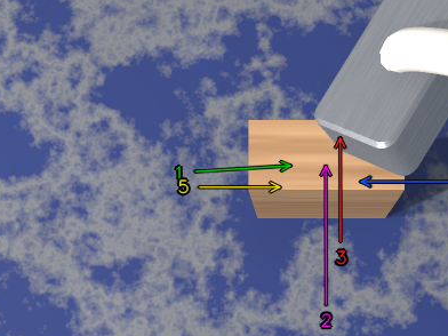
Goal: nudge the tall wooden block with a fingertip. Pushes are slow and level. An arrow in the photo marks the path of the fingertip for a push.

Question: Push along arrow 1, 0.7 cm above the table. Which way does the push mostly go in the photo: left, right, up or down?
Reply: right

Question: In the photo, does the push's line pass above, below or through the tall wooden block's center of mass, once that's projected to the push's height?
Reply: Above it

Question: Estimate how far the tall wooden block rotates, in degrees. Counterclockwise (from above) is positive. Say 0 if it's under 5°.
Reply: -33
